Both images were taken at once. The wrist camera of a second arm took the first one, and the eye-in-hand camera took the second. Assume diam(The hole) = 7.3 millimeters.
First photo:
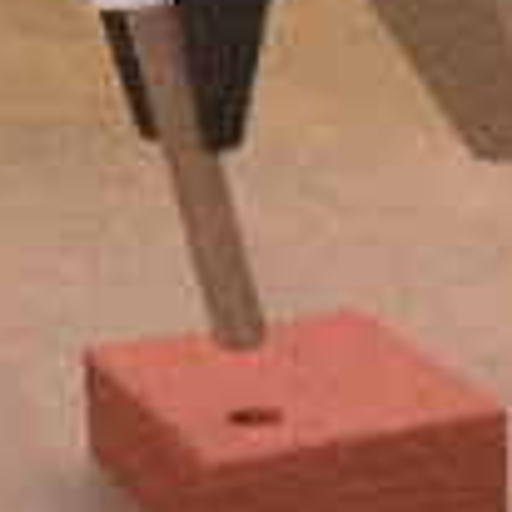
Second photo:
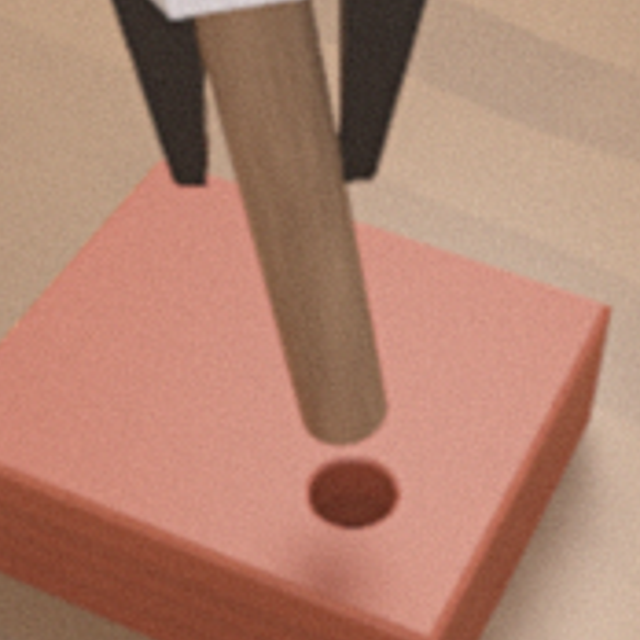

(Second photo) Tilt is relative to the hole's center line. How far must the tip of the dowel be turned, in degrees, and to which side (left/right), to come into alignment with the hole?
8 degrees, left
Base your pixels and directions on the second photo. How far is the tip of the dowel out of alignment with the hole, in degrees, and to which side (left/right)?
8 degrees, right
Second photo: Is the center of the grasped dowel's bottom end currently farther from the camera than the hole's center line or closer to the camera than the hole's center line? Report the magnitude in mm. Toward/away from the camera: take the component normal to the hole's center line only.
closer, 0.5 mm
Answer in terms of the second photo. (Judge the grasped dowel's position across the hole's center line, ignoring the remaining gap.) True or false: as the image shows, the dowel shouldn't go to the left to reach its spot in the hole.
True
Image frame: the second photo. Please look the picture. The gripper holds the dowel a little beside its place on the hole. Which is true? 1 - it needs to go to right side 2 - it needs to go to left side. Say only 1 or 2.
1
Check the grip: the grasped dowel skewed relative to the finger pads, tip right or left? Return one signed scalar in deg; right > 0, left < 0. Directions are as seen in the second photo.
+8
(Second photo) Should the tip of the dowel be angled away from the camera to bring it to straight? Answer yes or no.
no
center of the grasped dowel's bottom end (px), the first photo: [243, 344]
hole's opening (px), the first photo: [254, 416]
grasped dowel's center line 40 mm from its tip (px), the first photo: [164, 49]
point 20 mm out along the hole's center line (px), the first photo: [247, 273]
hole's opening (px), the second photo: [352, 491]
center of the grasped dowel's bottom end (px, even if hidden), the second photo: [345, 414]
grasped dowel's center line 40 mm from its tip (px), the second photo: [256, 28]
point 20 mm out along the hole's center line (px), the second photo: [356, 319]
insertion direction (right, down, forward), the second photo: [-0.01, 0.63, 0.78]
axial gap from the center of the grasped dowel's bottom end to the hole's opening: 10.2 mm
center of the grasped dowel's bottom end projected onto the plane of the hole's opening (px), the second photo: [343, 496]
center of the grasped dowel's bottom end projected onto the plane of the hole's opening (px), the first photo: [247, 416]
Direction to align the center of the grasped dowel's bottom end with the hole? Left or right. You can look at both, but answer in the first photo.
right
